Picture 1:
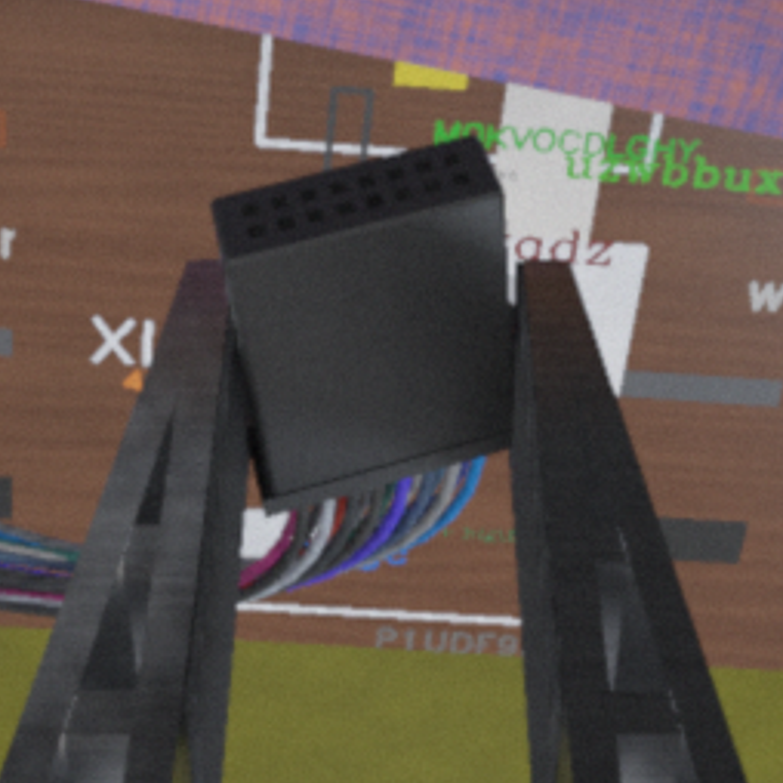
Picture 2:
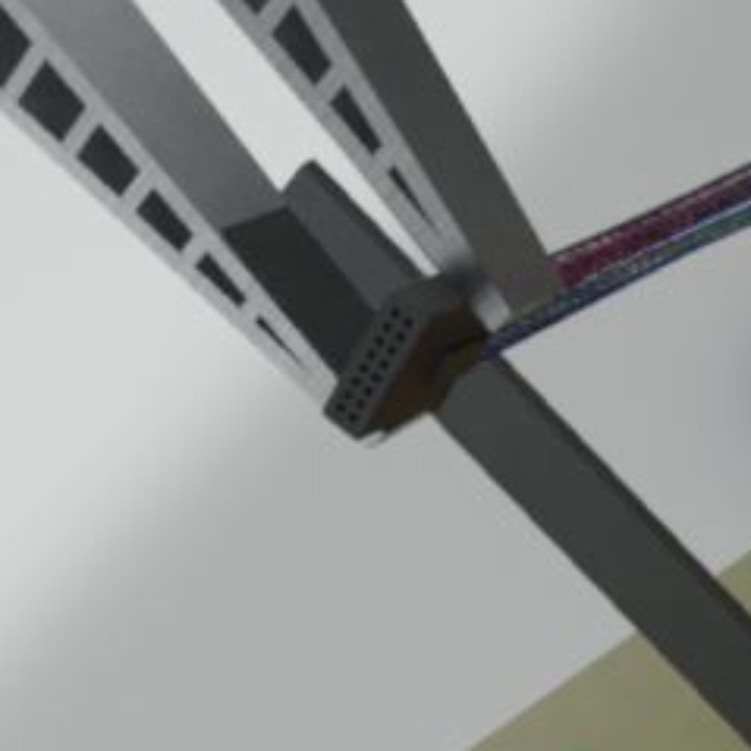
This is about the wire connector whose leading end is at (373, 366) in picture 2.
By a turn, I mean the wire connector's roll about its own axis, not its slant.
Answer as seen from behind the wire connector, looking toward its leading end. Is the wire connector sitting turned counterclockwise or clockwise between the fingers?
clockwise

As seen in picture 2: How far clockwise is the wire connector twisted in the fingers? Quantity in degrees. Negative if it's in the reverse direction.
-15

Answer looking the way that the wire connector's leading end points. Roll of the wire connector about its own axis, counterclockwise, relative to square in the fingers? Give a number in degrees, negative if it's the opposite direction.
-15

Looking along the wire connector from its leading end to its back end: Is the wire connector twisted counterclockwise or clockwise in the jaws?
counterclockwise

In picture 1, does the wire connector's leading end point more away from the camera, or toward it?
toward
